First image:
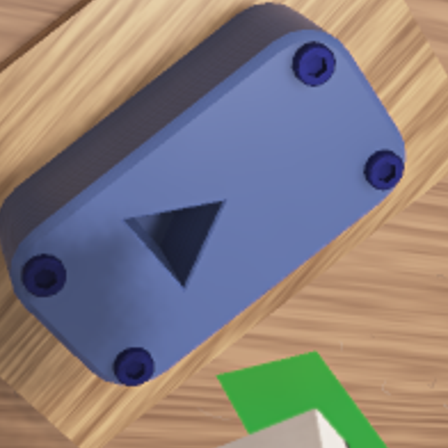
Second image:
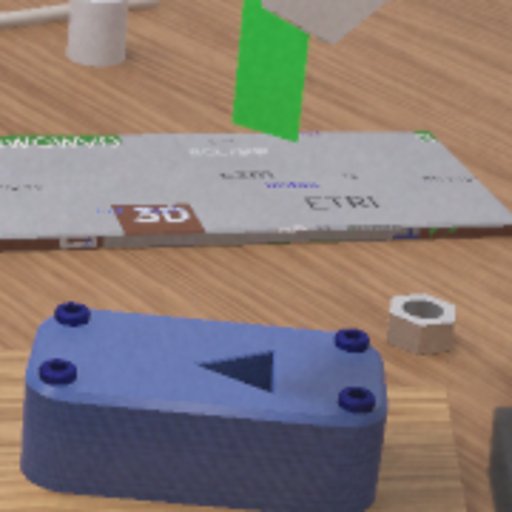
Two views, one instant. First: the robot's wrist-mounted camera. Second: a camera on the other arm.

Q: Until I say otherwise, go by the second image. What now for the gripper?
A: It's lined up and straight, so guide it straight in.
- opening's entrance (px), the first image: [177, 237]
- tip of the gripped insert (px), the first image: [268, 388]
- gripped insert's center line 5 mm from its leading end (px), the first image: [283, 411]
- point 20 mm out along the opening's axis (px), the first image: [216, 299]
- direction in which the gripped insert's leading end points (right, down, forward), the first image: [-0.36, -0.44, 0.82]
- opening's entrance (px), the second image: [248, 368]
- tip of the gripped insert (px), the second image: [275, 127]
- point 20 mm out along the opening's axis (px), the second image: [259, 258]
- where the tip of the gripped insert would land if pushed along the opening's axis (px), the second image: [249, 369]
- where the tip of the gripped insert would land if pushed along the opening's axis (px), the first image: [175, 237]
